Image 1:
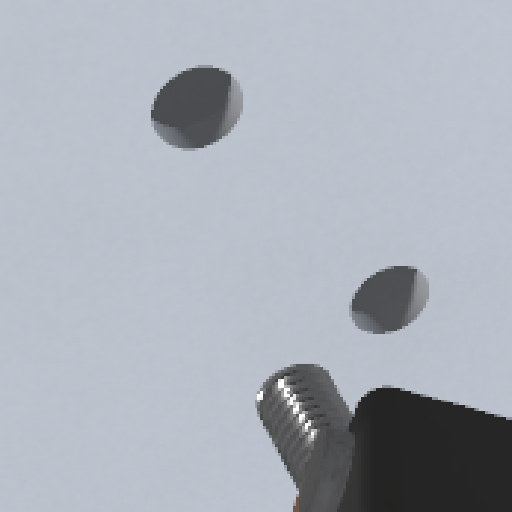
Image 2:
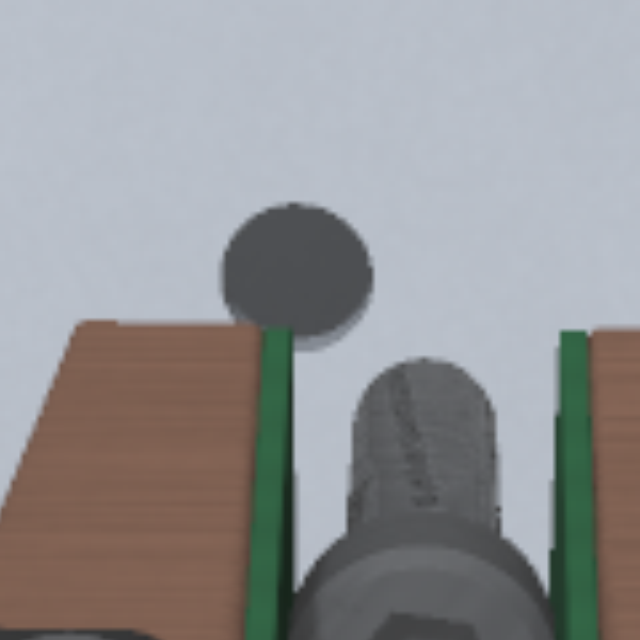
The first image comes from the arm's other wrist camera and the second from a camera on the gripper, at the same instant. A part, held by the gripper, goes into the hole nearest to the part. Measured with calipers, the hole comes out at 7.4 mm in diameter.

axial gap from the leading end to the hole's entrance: 0.0265 m

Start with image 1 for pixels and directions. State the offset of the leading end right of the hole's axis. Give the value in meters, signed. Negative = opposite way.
-0.0038
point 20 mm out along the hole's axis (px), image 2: x=281, y=384
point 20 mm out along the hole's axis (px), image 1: x=286, y=267

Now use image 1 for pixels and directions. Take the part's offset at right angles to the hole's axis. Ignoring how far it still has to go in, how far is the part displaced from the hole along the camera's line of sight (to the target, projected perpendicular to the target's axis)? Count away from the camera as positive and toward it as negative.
+4.9 mm
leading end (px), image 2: x=424, y=424
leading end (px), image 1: x=294, y=393

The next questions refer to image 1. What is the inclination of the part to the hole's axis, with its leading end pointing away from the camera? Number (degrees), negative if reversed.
0
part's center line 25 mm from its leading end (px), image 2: x=422, y=608
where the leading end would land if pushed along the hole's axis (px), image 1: x=178, y=176
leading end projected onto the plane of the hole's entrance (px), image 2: x=426, y=279
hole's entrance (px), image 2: x=296, y=278
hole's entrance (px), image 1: x=197, y=108
